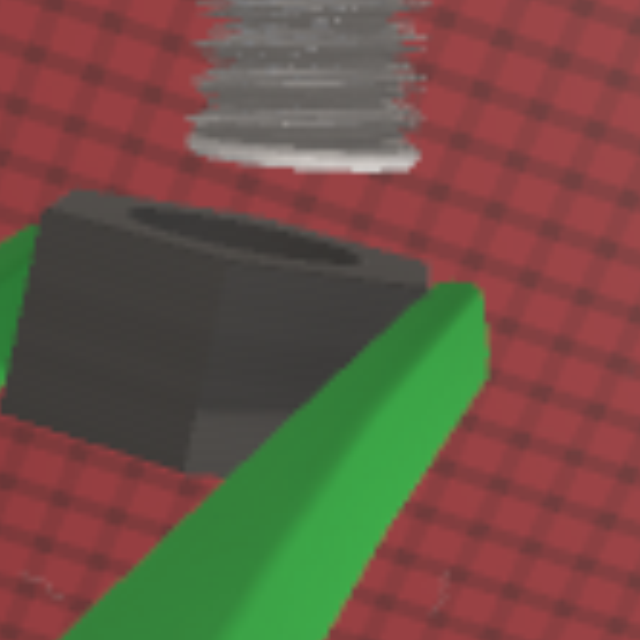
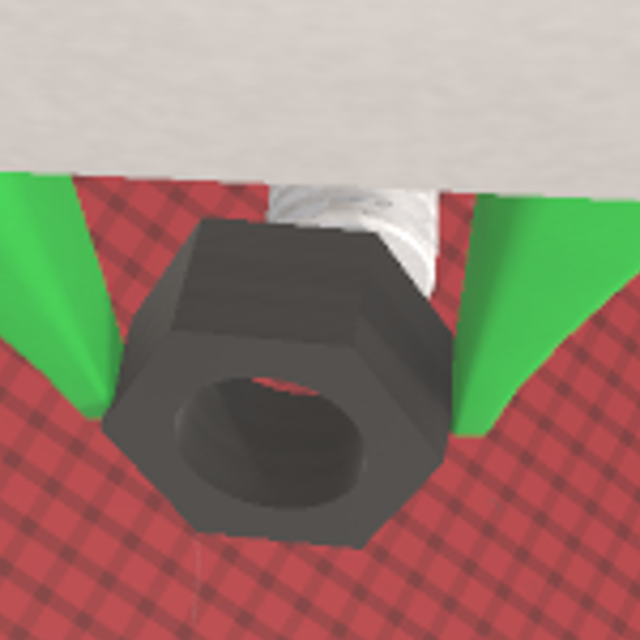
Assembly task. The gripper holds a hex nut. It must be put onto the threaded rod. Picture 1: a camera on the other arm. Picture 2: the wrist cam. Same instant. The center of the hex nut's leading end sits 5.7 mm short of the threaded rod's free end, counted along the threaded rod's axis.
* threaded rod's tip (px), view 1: (302, 158)
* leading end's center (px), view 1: (244, 235)
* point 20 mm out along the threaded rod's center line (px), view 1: (280, 458)
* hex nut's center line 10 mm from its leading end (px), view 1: (213, 381)
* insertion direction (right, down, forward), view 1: [0.08, -1.00, -0.01]
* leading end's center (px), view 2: (297, 329)
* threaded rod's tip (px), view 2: (348, 278)
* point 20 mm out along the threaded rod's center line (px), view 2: (338, 459)
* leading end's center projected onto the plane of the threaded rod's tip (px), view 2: (300, 280)
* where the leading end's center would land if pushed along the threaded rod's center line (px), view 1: (251, 151)
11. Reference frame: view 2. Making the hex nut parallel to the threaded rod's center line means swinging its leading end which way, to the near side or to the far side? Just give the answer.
near side
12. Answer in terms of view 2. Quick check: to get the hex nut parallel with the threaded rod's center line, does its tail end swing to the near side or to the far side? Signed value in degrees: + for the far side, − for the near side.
3.9
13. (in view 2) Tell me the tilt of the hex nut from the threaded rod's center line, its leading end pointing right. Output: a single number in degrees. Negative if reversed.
6.6
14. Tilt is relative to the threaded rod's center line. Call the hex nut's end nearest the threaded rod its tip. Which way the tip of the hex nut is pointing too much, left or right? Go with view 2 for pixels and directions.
It points too much to the right.
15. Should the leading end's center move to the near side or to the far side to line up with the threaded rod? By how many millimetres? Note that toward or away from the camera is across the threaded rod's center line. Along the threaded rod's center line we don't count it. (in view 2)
near side, 0.7 mm
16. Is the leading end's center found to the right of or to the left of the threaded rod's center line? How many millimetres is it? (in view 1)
left, 3.5 mm
